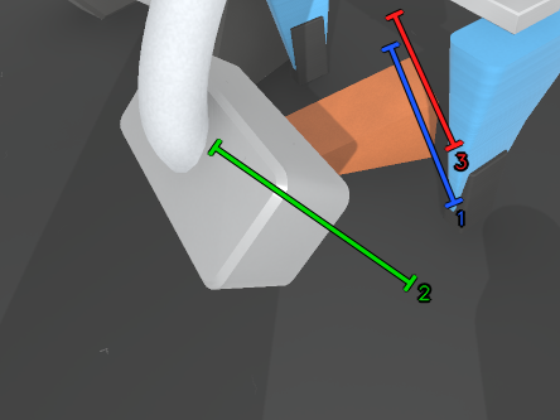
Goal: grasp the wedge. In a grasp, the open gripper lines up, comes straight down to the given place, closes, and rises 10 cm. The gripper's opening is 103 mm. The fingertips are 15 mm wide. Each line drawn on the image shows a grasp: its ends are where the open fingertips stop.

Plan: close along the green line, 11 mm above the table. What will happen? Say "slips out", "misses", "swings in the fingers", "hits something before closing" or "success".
misses
